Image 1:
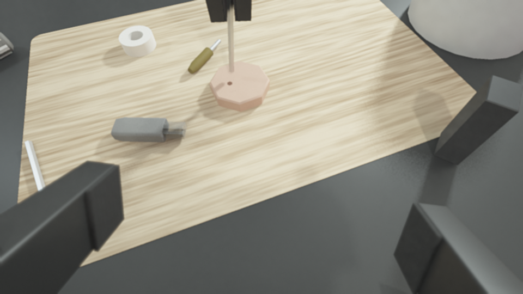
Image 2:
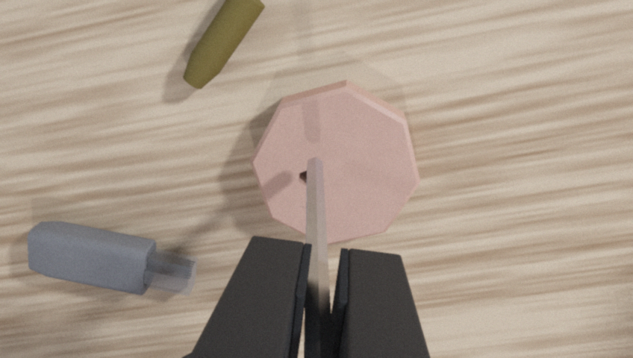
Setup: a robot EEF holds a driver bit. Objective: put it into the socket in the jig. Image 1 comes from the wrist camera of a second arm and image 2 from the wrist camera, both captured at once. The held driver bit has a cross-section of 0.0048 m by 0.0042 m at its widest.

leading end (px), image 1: (231, 70)
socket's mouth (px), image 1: (229, 83)
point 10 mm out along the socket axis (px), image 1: (228, 74)
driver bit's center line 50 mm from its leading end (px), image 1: (230, 17)
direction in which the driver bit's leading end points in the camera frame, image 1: [-0.07, 0.50, 0.86]
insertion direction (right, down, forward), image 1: [0.01, 0.54, 0.84]
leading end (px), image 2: (314, 164)
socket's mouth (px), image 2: (306, 178)
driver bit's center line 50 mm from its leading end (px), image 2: (316, 271)
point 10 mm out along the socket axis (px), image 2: (303, 192)
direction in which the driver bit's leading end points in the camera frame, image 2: [-0.02, -0.43, 0.90]
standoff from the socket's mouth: 0.007 m
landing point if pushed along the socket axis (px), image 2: (316, 155)
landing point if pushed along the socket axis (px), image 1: (232, 77)
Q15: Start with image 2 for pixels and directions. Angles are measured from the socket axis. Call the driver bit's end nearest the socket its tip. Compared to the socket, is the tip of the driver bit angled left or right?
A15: Left.
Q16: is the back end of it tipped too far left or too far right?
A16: right
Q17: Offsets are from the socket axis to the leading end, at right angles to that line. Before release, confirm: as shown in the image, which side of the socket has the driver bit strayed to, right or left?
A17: Right
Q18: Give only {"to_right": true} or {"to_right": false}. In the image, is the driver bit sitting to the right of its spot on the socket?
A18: {"to_right": true}
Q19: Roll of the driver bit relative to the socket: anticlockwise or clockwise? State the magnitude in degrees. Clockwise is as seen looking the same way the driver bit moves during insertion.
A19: 0°
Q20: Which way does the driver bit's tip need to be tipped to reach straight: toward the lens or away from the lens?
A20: Away from the lens, by 2°.
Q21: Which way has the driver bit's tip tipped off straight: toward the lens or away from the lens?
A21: Toward the lens, by 2°.
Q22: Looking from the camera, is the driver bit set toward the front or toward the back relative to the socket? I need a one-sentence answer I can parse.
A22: It is set toward the front.
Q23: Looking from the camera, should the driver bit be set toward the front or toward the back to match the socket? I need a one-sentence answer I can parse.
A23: It should be set toward the back.
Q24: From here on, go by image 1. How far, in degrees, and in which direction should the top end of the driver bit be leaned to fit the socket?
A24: 4° to the left
